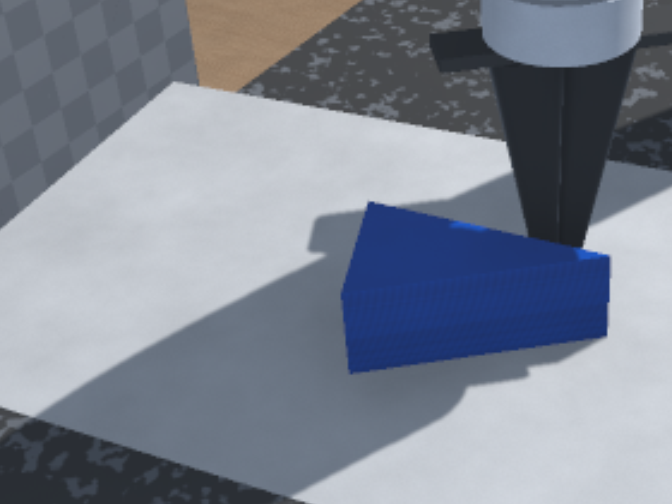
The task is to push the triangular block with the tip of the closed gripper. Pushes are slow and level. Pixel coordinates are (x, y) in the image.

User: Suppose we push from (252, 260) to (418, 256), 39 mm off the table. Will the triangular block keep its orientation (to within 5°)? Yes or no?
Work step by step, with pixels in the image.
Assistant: In the image, it goes mostly right.
The center of mass is at (440, 289). Projected to the push's height, it's at (439, 257).
The push's line passes through the center of mass.
Pushing right, through the center of mass, slides it with almost no turn.
Answer: Yes
